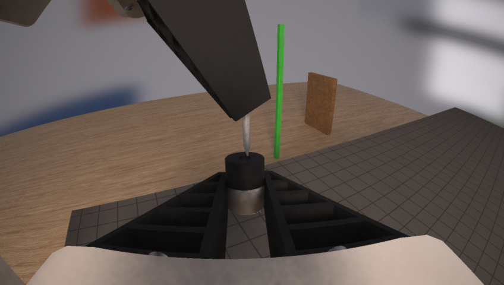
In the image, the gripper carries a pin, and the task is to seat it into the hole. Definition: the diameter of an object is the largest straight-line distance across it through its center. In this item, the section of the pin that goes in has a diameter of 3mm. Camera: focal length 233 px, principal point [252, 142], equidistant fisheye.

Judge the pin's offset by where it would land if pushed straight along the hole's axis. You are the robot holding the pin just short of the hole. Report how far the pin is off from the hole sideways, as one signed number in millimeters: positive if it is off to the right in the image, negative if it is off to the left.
+1.2 mm
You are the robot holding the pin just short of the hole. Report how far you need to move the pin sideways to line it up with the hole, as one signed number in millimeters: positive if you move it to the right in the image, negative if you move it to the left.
-1.2 mm
